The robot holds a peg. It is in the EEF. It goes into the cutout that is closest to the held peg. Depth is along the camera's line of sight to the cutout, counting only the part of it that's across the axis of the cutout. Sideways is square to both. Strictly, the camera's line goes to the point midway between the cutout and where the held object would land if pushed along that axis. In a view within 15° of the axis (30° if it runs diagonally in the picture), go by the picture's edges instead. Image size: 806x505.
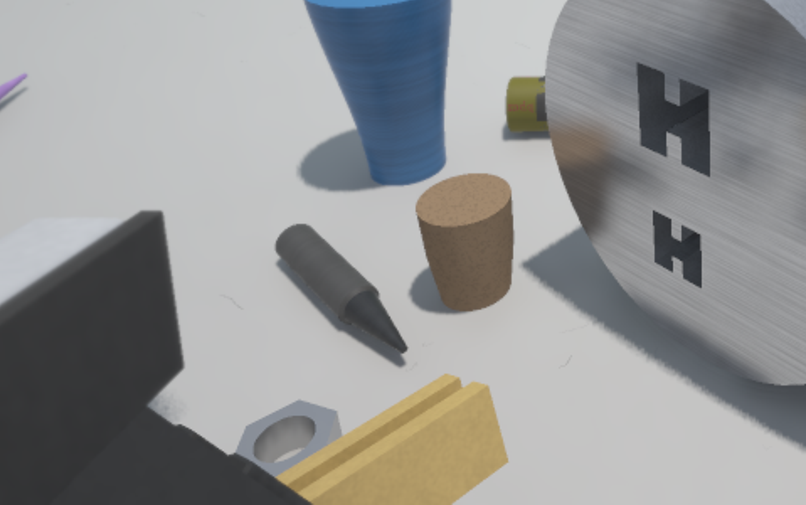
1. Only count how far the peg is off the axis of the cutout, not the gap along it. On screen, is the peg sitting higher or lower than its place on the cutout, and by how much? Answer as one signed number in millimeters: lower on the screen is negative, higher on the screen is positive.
-2.5 mm

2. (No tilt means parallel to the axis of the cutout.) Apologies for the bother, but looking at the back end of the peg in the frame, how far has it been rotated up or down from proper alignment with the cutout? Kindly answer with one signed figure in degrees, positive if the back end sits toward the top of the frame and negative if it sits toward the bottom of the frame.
+3°

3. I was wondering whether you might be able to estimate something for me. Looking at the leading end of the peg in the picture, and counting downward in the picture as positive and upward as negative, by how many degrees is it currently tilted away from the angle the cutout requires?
+3°

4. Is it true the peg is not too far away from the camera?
Yes

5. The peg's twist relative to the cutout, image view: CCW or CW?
CCW

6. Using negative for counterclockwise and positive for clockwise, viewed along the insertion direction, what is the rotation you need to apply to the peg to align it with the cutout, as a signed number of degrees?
+21°

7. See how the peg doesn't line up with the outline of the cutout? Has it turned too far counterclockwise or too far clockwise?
counterclockwise

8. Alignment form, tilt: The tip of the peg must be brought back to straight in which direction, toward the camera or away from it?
The tip must be brought back 4° toward the camera.

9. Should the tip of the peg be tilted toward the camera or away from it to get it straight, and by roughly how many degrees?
Toward the camera, 4°
